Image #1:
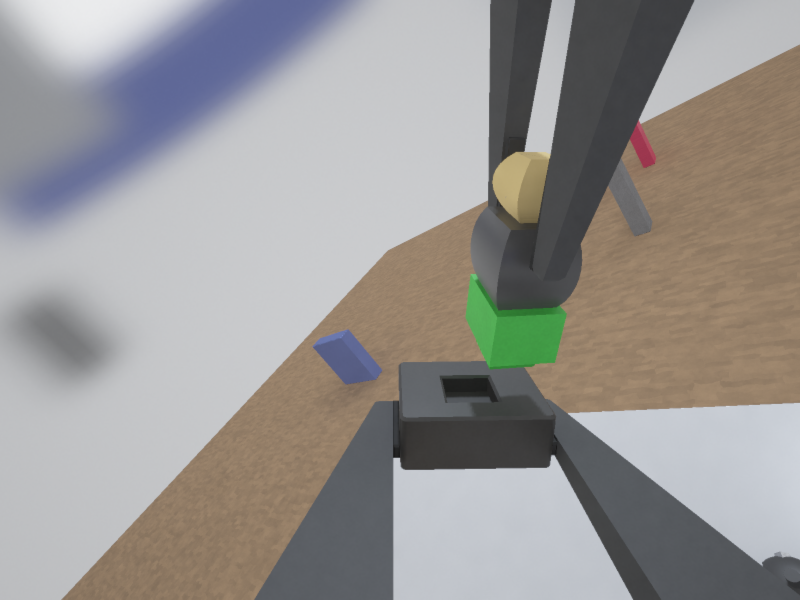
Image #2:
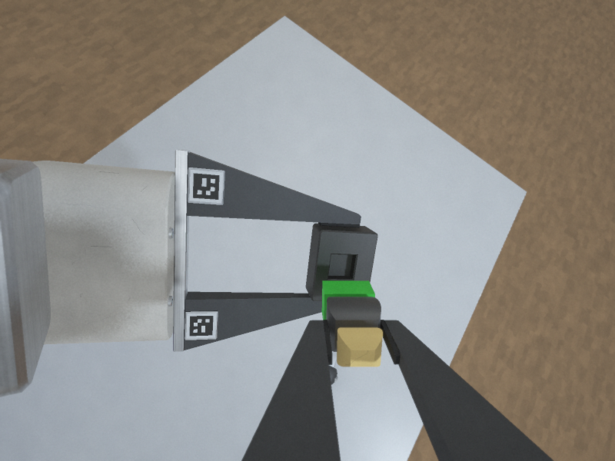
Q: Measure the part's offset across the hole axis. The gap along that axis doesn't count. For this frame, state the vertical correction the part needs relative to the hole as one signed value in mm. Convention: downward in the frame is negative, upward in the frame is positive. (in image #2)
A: +8.7 mm
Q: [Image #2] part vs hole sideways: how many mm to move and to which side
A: 3.0 mm, right
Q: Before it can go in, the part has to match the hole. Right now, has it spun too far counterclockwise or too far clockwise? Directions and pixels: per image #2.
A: counterclockwise
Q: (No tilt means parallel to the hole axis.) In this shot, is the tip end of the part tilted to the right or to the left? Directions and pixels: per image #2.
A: It's tilted to the right.
